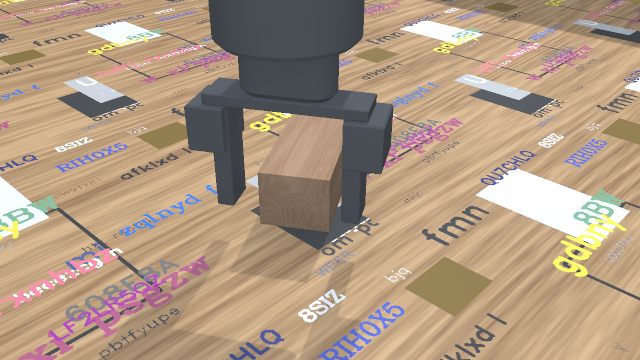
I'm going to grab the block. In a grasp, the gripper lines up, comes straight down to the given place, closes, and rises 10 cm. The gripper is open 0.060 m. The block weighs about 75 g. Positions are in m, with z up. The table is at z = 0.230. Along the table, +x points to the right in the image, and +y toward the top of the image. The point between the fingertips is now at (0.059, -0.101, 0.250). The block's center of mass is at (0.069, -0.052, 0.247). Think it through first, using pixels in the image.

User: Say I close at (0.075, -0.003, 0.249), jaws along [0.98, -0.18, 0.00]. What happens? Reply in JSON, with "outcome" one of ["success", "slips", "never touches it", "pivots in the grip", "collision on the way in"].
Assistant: Open fingertips: (279, 124) and (364, 131)
Their height above the table: 0.019 m
Way in: clear.
The fingers overlap it by 0.015 m from their tips.
Width at the pads: 0.040 m
Once gripped, the pads press on it head-on.
Weight: about 75 g
Center of mass: (310, 165), 0.043 m horizontally from the middle of where it's gripped
The pads can hold that.
Answer: {"outcome": "success"}
